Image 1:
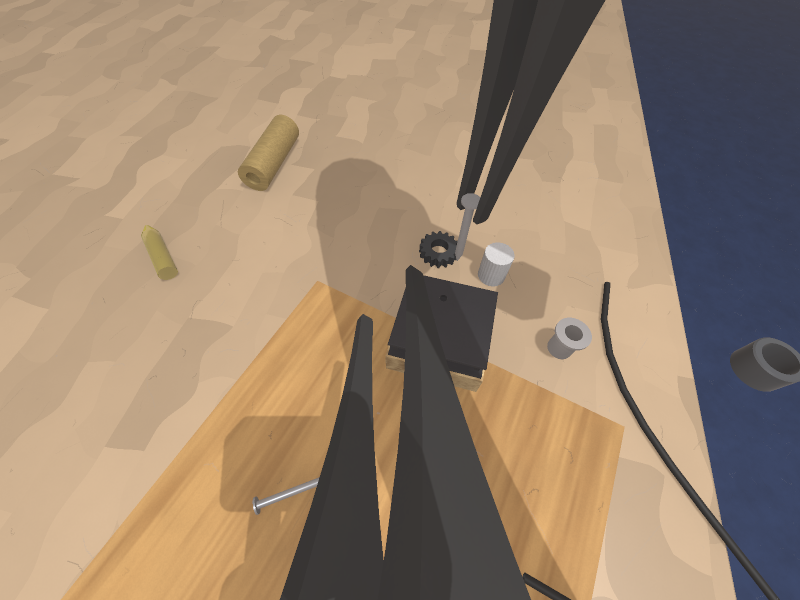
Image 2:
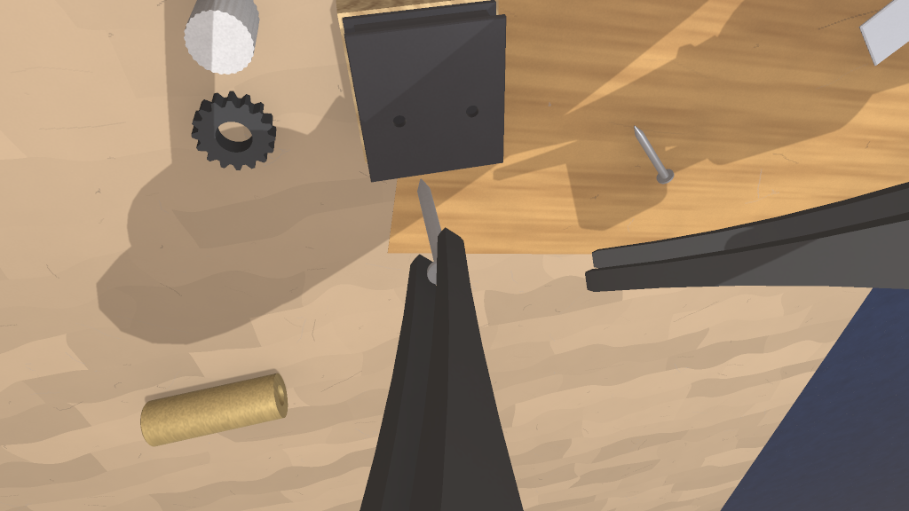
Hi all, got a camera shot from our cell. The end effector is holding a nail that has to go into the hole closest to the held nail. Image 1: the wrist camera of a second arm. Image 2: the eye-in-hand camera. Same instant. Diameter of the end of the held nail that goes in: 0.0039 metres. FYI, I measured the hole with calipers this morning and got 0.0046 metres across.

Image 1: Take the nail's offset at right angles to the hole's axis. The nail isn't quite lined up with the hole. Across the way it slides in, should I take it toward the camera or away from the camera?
away
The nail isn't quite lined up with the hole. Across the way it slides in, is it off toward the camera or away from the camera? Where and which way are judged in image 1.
toward
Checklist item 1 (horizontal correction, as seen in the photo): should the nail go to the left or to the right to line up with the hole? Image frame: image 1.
Left
